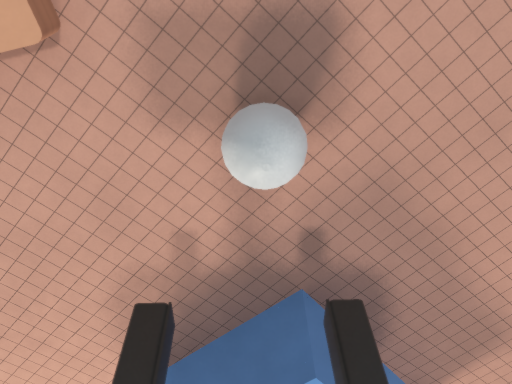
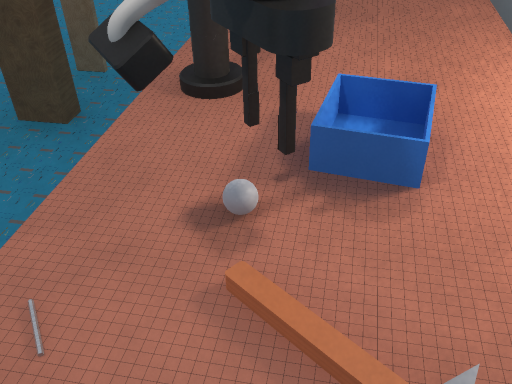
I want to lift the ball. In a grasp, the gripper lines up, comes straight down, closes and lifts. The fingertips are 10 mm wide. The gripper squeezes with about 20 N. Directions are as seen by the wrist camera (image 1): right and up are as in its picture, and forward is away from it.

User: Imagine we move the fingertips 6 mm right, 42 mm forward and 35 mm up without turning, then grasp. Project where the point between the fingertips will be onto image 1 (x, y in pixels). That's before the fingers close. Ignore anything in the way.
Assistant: (266, 193)

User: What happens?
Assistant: A finger catches its edge, and pushes it aside.
